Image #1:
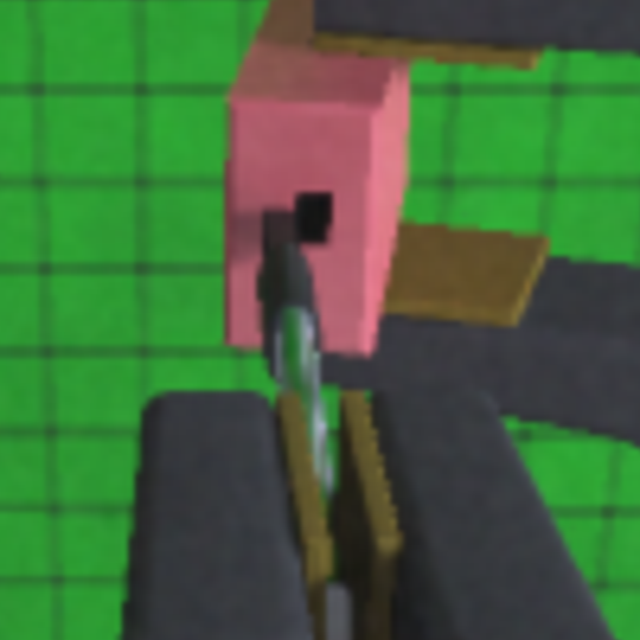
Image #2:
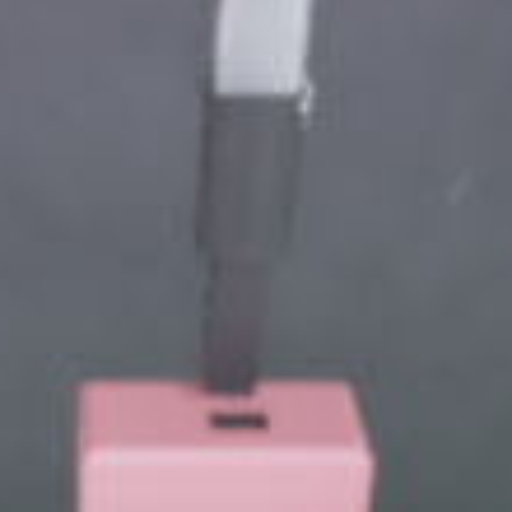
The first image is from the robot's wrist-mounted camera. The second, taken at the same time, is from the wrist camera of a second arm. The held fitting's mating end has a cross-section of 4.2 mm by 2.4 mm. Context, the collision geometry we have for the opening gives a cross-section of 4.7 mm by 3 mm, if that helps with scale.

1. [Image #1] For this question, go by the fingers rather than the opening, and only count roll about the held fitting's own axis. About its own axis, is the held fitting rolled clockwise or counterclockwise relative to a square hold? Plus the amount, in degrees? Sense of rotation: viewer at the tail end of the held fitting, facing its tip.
Can't tell exactly from this view: probably between 22.0° clockwise and 9.0° counterclockwise. I'd look again from closer, or from another side.
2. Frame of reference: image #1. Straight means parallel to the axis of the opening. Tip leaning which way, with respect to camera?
Away from the camera.
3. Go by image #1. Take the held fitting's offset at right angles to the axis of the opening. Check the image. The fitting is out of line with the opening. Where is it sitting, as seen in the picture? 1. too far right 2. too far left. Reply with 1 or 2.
2
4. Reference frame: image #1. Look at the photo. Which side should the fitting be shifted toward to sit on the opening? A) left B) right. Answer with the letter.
B
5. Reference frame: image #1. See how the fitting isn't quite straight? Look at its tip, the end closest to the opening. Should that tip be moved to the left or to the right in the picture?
Right
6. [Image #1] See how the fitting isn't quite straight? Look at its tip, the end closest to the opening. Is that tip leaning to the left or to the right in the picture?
Left
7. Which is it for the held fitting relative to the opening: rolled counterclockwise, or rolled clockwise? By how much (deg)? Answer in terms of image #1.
Hard to tell from this view: probably between 25.0° clockwise and 5.0° counterclockwise. A closer look or another angle would help.
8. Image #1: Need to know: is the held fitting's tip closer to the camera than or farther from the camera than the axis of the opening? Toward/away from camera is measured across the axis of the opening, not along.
farther
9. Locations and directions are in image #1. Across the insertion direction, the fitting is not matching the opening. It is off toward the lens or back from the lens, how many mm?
Back from the lens, 1.3 mm.
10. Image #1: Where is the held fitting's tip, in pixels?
(276, 230)
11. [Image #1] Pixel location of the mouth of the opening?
(313, 218)
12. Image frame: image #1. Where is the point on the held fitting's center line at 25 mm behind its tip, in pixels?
(292, 345)
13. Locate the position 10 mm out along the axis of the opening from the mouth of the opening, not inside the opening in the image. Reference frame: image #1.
(301, 260)
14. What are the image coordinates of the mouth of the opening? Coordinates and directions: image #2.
(238, 421)
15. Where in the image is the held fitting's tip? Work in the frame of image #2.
(228, 388)
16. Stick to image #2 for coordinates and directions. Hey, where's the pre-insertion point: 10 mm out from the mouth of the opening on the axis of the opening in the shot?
(247, 302)
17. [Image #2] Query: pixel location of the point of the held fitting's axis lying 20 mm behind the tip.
(250, 156)
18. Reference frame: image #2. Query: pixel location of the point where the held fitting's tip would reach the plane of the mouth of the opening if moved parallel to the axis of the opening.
(227, 405)
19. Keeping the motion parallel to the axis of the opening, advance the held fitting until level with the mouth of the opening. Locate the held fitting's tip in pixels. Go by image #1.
(278, 224)
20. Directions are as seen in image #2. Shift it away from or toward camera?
Toward
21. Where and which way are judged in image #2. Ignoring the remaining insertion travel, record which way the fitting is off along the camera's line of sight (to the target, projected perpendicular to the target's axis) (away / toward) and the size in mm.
Away, 2.7 mm
